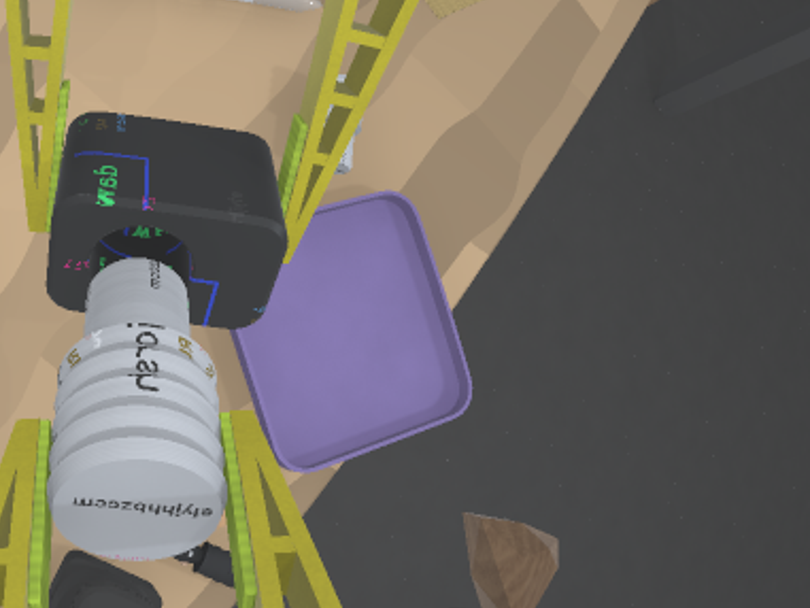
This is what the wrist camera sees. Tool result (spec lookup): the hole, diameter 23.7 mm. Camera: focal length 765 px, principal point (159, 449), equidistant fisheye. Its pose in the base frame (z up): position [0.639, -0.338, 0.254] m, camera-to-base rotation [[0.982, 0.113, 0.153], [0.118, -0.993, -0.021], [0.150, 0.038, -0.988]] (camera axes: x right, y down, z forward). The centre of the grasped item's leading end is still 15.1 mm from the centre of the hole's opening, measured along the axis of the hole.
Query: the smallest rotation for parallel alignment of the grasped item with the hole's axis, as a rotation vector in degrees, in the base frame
[6, 0, 0]
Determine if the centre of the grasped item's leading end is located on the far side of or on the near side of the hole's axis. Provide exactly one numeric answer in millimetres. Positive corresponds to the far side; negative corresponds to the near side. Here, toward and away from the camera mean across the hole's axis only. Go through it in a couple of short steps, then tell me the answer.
Tip at (137, 297), hole at (140, 268)
Gap along the axis ≈ 15.1 mm
Pushed straight in, it lands at (138, 250)
Its miss has a component of 17.9 px to the near side
Scale that way ≈ 3.39 px/mm
Offset = 17.9 / 3.39 = 5.3 mm
=> -5.3
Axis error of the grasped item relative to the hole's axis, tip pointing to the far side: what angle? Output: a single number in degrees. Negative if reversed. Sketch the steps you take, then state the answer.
Tip at (137, 297)
50 mm back along its center line: (136, 487)
If it were straight, that would be at (131, 504)
The difference has a component of 15.8 px to the near side
At about 3.25 px/mm, that's 15.8 / 3.25 = 4.9 mm
Its rear end leans asin(4.9 / 50) = 6° that way, so its tip points to the far side
=> 6
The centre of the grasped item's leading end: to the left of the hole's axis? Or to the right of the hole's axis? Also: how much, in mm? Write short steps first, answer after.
Tip at (137, 297), hole at (140, 268)
Gap along the axis ≈ 15.1 mm
Pushed straight in, it lands at (138, 250)
Its miss has a component of 2.1 px left
Scale that way ≈ 4.49 px/mm
Offset = 2.1 / 4.49 = 0.5 mm
=> Left, 0.5 mm
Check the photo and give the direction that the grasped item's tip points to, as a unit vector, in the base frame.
[0.00, 0.73, -0.68]
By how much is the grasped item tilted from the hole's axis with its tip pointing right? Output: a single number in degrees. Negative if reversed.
-1
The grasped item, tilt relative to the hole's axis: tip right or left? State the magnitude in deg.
Left, 1°
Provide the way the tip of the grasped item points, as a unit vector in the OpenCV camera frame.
[-0.02, -0.75, 0.66]
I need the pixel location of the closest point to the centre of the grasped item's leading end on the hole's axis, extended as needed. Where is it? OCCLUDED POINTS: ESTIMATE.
(138, 315)
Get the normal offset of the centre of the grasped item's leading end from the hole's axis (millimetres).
5.3 mm
